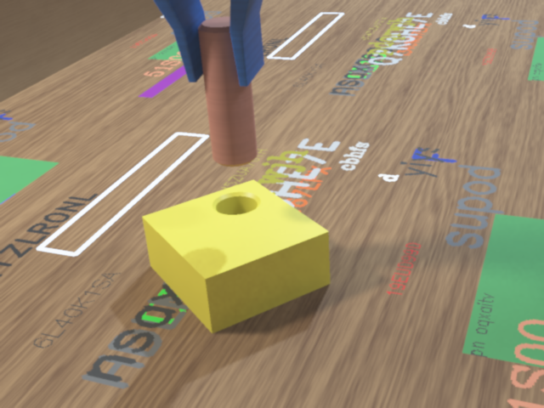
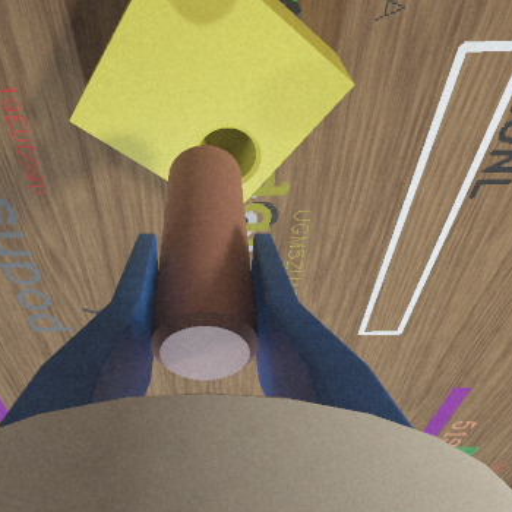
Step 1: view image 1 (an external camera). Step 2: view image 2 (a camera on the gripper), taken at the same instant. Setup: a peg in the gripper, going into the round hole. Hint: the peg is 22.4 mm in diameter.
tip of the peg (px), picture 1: [235, 158]
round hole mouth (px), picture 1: [236, 203]
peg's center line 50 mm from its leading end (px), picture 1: [225, 61]
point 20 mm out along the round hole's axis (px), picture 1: [233, 169]
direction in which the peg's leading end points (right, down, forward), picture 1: [0.07, 0.88, 0.47]
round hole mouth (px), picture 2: [226, 158]
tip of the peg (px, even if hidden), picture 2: [204, 175]
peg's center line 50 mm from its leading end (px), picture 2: [204, 289]
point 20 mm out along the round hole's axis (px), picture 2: [228, 187]
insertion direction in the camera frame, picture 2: [0.00, -0.72, 0.70]
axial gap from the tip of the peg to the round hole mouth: 32.8 mm
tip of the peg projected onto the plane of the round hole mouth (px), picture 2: [204, 127]
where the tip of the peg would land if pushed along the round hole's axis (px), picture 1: [241, 216]

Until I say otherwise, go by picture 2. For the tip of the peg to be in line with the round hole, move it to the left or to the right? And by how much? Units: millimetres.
right, 7.8 mm

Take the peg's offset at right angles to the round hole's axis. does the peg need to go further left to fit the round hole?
no

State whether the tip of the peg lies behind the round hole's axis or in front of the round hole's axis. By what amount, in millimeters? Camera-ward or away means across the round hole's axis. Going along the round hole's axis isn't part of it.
in front, 12.8 mm

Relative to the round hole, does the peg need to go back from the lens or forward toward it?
Back from the lens, 12.8 mm.

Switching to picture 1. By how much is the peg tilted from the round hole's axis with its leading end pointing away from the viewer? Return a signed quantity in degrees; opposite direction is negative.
0
